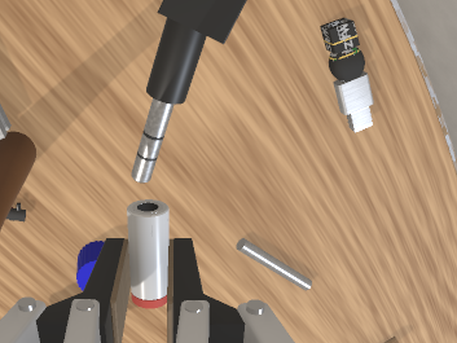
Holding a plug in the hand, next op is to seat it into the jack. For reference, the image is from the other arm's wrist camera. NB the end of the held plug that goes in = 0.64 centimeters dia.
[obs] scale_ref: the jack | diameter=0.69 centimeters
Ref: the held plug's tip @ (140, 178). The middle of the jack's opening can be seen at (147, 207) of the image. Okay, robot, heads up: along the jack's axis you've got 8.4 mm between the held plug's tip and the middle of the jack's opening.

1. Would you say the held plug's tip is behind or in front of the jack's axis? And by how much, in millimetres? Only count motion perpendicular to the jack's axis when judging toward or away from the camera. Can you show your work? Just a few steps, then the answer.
Tip at (140, 178), jack at (147, 207)
Gap along the axis ≈ 8.4 mm
Pushed straight in, it lands at (141, 203)
Its miss has a component of 4.0 px away from the viewer
Scale that way ≈ 1.26 px/mm
Offset = 4.0 / 1.26 = 3.2 mm
=> 3.2 mm behind

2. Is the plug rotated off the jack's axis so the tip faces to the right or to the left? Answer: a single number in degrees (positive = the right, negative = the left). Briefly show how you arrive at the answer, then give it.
Tip at (140, 178)
30 mm back along its center line: (165, 94)
If it were straight, that would be at (137, 83)
The difference has a component of 27.1 px to the right
At about 3.47 px/mm, that's 27.1 / 3.47 = 7.8 mm
Its back end leans asin(7.8 / 30) = 15° that way, so its tip points to the left
=> -15

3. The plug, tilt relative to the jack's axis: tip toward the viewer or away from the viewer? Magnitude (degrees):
15° away
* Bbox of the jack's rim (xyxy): [136, 202, 158, 211]
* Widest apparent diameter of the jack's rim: 22 px
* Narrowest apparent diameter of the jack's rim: 9 px
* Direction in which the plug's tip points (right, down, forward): [-0.28, 0.78, 0.56]
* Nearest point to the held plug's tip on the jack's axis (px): (147, 182)
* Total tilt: 21°
